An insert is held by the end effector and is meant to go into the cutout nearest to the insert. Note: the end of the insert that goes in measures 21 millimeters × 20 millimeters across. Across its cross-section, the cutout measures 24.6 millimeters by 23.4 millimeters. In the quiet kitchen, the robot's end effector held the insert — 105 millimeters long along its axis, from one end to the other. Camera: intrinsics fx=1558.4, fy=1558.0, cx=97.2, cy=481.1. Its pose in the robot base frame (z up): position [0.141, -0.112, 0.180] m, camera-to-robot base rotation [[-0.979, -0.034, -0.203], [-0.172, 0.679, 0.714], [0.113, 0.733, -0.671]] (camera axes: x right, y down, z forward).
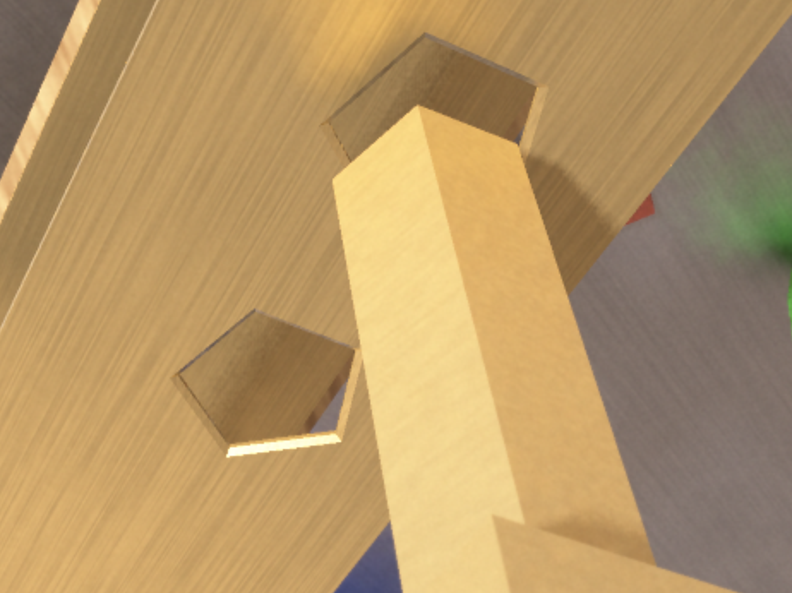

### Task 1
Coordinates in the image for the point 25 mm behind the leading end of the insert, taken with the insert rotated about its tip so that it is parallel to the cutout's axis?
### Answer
(445, 310)
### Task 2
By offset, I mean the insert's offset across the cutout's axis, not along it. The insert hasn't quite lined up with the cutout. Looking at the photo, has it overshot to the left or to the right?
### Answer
It has overshot to the left.
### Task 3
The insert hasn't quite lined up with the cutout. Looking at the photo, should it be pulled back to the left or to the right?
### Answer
It should be pulled back to the right.
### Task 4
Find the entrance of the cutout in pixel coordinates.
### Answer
(435, 138)
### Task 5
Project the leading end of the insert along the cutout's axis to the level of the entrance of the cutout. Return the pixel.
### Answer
(418, 141)
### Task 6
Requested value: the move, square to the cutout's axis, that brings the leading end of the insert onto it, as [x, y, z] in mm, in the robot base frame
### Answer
[-1.8, -0.9, 0.3]
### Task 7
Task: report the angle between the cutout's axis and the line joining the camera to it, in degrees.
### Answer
32°
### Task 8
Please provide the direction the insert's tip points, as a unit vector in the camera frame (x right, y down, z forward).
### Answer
[0.01, -0.70, 0.71]
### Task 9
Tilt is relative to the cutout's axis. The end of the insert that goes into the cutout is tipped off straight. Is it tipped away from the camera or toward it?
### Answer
toward
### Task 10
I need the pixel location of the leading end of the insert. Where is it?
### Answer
(424, 180)
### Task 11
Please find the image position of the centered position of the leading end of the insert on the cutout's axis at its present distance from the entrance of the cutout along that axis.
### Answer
(442, 177)
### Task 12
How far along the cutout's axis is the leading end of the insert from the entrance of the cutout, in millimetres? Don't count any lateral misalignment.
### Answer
8.7 mm
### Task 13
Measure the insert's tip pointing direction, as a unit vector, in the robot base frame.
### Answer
[-0.13, 0.03, -0.99]
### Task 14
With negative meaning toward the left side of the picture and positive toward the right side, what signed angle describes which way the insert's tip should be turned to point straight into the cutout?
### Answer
+3°
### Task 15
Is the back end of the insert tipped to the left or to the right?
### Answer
right
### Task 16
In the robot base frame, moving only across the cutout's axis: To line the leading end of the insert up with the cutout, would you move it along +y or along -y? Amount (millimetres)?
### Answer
-y, 0.9 mm
